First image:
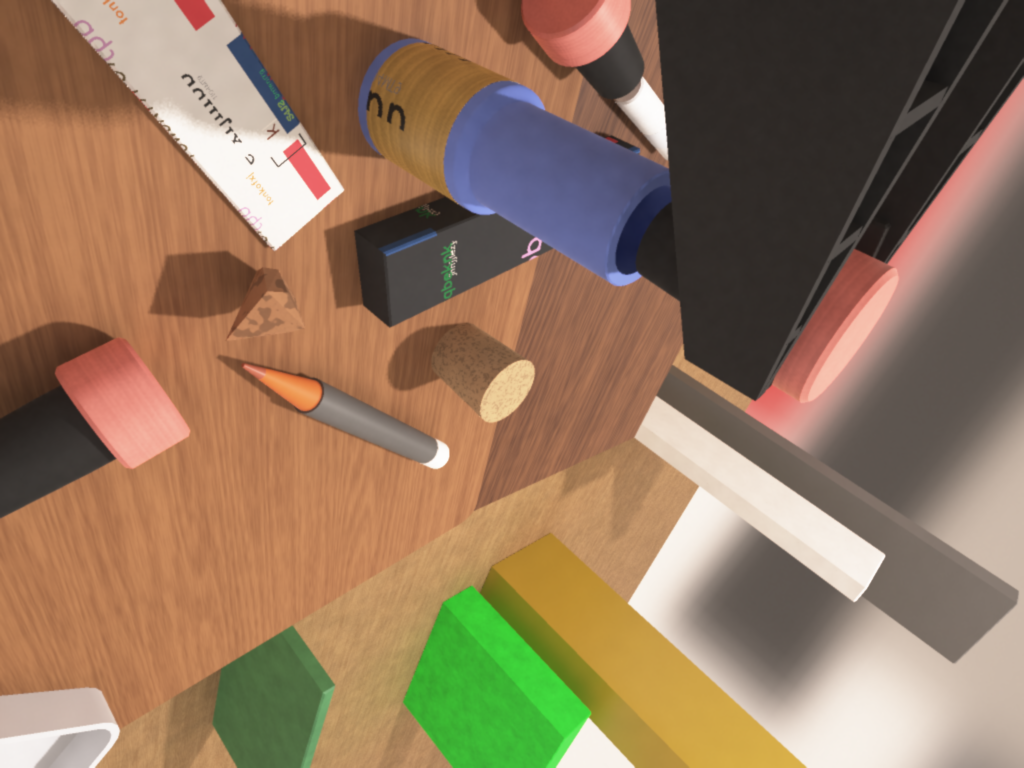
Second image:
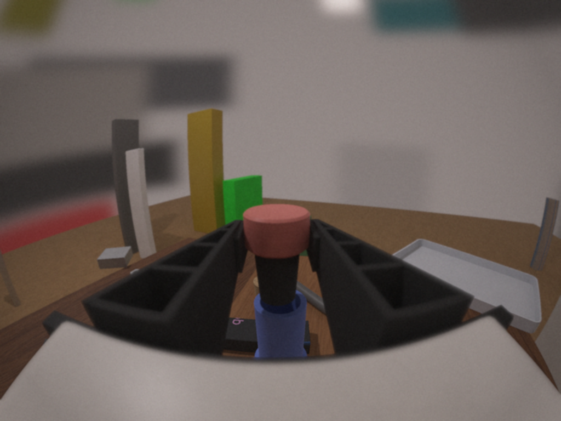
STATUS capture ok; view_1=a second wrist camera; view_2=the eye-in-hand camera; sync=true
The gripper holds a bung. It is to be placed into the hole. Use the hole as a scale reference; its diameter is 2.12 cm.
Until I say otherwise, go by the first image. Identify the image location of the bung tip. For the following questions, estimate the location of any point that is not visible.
(662, 238)
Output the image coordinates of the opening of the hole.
(646, 231)
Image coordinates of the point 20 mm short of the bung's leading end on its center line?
(740, 280)
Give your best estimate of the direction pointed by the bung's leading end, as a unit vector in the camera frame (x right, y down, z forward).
[-0.69, -0.54, 0.48]
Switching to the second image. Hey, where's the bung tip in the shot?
(277, 295)
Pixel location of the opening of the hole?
(280, 300)
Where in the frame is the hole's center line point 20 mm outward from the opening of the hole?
(280, 267)
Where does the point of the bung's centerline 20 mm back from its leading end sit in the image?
(277, 260)
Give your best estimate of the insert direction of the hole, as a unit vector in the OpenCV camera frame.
[0.01, 0.97, 0.25]
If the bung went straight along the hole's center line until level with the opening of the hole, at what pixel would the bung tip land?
(277, 300)
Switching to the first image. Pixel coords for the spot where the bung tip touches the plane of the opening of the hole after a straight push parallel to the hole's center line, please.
(650, 231)
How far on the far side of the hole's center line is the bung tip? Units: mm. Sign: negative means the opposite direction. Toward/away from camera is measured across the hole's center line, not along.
1.4
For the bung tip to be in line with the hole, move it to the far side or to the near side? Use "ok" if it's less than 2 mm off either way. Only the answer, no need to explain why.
ok
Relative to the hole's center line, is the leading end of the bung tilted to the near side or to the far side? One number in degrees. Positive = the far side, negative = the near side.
0
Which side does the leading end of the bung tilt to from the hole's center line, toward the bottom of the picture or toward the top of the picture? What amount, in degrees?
0 degrees
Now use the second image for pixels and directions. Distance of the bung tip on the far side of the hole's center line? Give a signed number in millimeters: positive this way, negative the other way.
0.6
